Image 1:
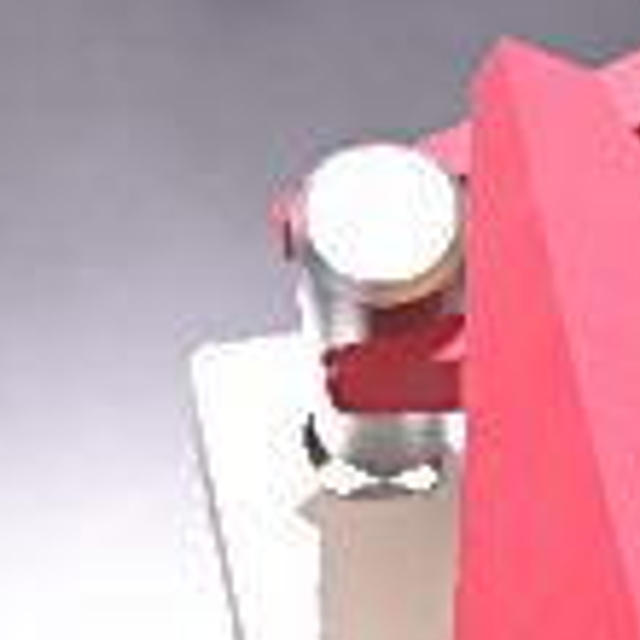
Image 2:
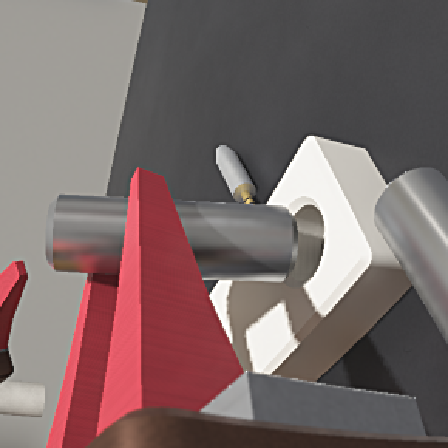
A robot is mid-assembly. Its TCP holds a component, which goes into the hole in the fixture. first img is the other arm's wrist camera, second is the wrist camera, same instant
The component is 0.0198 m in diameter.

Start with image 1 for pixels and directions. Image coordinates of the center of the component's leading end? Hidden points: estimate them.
[386, 415]

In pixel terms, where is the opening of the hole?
[375, 430]

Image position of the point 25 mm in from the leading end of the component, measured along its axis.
[384, 345]

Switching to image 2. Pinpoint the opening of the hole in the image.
[298, 242]

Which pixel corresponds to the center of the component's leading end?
[289, 244]

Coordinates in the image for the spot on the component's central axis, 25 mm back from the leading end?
[194, 240]

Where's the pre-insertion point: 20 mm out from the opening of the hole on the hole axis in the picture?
[231, 233]

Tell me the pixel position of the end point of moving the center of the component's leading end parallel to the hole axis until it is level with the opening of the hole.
[299, 245]

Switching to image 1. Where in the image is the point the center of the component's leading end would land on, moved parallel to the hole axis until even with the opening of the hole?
[384, 429]

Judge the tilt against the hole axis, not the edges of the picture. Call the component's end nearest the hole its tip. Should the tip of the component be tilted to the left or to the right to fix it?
The tip should be tilted to the left.

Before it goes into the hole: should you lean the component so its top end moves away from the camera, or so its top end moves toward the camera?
away

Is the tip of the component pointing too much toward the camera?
No

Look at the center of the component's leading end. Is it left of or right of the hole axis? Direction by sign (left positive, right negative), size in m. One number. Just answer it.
-0.0012

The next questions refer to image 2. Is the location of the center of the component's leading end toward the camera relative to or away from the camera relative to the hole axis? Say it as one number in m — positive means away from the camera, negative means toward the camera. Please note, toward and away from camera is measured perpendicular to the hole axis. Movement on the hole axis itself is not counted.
-0.0009
